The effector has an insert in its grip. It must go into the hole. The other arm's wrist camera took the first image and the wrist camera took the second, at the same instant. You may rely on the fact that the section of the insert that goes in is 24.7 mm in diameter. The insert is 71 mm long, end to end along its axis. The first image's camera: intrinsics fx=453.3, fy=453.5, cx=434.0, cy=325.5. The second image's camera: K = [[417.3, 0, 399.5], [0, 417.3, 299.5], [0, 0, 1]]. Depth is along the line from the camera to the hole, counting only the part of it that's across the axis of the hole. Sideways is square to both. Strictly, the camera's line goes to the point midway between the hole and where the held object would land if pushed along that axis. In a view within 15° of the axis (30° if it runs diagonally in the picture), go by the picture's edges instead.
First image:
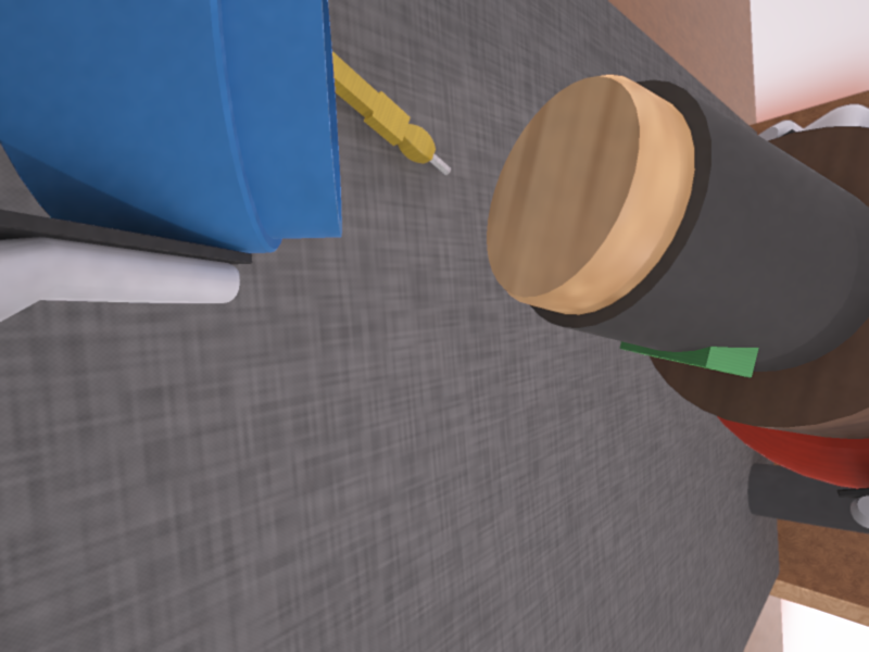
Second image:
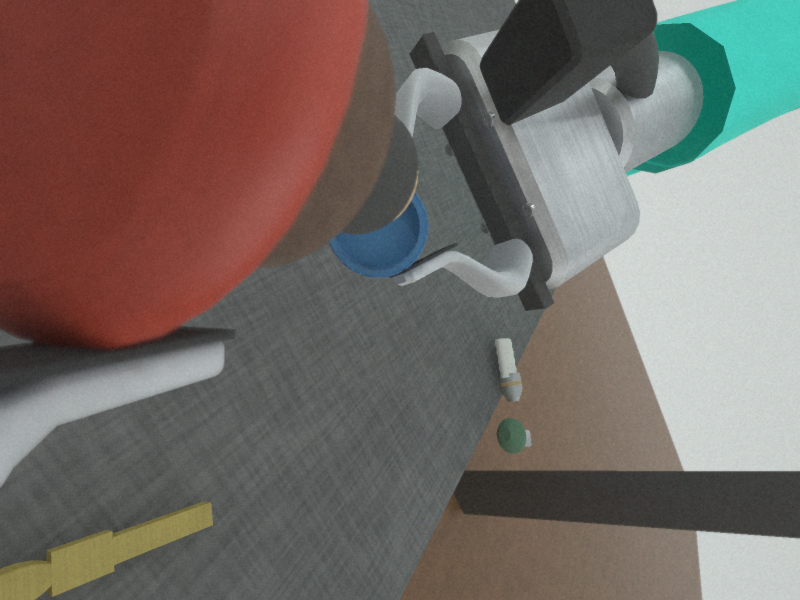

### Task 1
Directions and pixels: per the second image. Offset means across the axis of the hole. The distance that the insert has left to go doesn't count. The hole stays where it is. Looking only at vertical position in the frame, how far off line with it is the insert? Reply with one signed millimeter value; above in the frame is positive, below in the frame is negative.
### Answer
+11.7 mm
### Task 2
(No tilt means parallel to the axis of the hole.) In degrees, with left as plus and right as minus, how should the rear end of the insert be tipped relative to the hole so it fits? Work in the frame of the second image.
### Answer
-21°
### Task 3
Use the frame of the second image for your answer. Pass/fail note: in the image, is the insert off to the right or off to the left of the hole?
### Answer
Off to the left
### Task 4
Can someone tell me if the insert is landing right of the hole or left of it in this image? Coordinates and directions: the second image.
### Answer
It's landing left of it.
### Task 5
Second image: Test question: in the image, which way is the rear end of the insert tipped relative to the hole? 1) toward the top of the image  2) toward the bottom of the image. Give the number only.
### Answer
1
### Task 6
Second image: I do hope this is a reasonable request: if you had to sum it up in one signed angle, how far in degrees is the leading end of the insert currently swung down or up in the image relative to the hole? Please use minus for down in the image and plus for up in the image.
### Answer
-6°
